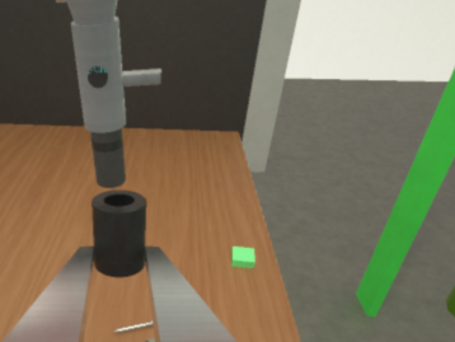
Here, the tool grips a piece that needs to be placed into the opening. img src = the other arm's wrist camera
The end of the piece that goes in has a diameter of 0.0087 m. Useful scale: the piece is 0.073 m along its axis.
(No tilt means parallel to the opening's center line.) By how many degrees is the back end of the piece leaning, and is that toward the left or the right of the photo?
4°, toward the left.
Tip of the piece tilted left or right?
Right
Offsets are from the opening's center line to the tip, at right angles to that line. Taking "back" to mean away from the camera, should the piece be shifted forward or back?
back
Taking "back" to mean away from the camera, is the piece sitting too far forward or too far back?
too far forward
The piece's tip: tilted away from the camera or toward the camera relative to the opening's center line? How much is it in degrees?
Away, 8 degrees
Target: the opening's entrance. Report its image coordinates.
(119, 200)
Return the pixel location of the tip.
(111, 181)
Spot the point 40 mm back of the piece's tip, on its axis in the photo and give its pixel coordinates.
(95, 31)
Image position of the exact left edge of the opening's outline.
(103, 200)
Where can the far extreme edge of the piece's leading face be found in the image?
(111, 174)
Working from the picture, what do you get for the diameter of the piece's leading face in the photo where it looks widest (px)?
28 px
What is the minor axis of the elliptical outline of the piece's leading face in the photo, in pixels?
14 px
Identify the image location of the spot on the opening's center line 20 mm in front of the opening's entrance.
(118, 137)
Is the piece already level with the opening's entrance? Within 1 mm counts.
No
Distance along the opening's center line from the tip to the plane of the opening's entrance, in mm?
8.7 mm
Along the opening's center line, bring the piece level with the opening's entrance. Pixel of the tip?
(111, 207)
